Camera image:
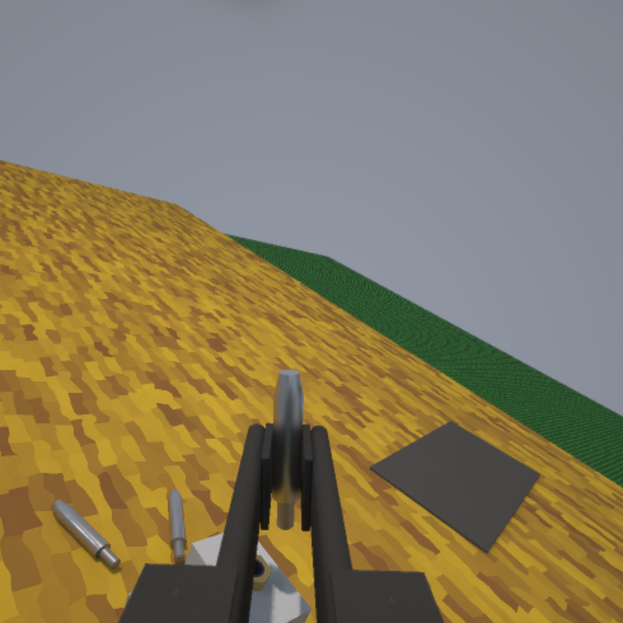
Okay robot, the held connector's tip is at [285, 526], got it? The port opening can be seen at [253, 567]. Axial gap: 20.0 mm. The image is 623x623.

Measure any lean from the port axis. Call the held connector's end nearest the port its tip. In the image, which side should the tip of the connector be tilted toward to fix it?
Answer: Left
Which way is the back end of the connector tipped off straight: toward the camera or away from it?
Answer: The back end is tipped away from the camera.
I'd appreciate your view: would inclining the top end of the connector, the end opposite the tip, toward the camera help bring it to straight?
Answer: Yes
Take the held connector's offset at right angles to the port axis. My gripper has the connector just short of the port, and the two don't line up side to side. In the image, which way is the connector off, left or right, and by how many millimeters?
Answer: Right, 4.3 mm
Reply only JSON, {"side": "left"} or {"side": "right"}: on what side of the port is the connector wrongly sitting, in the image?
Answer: {"side": "right"}
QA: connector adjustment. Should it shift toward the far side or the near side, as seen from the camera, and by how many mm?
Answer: Near side, 1.5 mm
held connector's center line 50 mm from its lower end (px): [289, 376]
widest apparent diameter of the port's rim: 18 px
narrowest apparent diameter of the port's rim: 14 px
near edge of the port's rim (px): [250, 573]
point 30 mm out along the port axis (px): [281, 499]
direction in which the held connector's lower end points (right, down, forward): [-0.02, 0.95, 0.30]
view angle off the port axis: 45 deg
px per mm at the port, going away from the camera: 2.2
